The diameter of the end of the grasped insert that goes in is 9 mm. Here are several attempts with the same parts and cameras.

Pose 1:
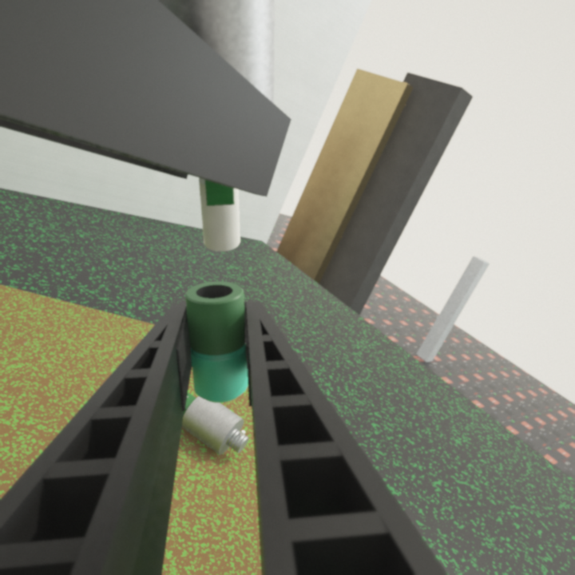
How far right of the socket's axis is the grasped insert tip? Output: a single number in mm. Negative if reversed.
2.7

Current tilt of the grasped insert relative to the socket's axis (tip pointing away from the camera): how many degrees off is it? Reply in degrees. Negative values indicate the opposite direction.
12

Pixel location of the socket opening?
(214, 291)

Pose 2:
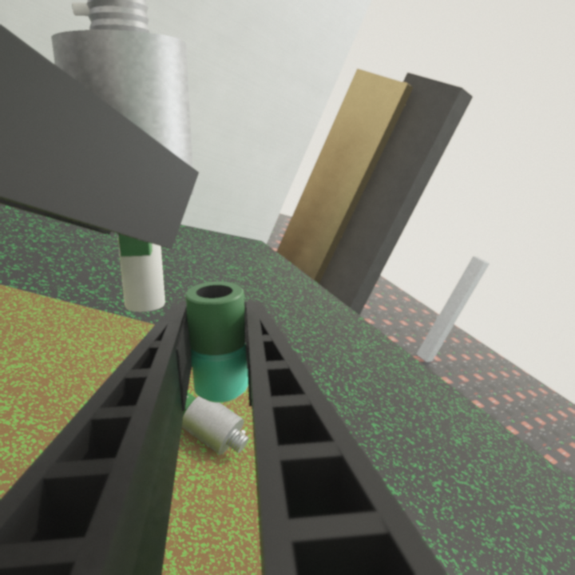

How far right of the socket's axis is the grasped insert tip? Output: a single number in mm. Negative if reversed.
-16.9

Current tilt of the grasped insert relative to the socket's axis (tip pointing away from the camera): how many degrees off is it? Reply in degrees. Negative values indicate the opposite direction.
-4

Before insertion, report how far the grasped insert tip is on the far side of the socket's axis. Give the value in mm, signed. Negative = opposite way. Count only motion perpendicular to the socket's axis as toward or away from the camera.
-9.7

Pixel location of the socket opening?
(214, 291)
